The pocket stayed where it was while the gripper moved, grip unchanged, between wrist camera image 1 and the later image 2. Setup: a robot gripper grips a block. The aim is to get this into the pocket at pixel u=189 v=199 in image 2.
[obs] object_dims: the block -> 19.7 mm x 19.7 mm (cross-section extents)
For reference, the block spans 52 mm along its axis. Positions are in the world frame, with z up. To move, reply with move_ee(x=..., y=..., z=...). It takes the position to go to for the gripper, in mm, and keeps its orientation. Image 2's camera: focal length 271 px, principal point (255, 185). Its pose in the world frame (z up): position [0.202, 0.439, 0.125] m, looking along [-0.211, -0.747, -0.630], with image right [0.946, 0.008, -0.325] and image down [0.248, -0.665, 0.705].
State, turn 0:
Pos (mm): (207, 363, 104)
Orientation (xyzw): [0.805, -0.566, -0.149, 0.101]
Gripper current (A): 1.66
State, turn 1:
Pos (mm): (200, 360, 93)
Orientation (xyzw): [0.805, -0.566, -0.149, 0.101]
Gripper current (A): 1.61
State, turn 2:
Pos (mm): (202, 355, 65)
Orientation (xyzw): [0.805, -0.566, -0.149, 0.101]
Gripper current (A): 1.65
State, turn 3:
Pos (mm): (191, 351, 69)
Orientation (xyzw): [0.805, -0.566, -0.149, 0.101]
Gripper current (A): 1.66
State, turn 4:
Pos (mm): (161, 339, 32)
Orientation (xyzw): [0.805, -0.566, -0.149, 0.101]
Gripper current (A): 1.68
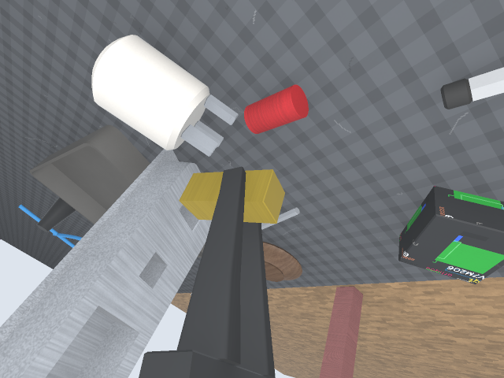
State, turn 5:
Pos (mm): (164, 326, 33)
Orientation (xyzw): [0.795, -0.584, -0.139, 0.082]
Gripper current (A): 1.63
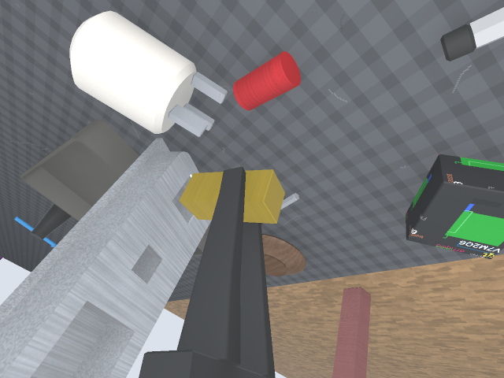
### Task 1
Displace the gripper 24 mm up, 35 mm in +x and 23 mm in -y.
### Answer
move_ee(x=199, y=303, z=57)
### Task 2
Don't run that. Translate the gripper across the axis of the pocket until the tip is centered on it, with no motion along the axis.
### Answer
move_ee(x=169, y=308, z=21)
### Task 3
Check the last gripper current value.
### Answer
1.63 A
